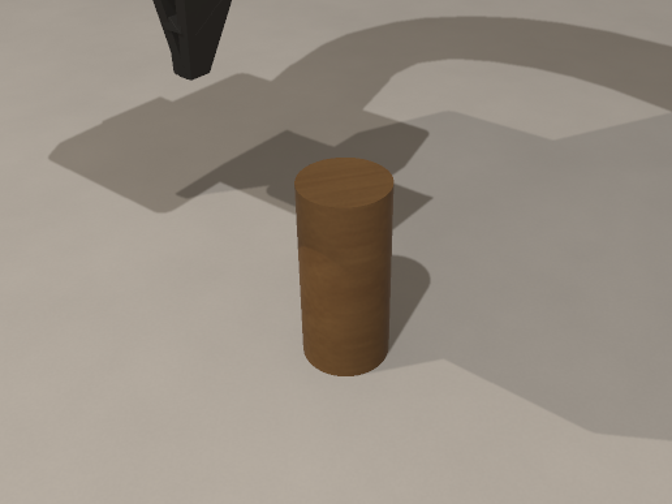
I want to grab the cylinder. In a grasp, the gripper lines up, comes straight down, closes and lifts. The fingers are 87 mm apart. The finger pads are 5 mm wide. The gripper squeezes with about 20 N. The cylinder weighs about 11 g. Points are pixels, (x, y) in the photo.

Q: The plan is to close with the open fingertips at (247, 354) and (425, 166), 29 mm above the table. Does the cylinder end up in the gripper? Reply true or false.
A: true
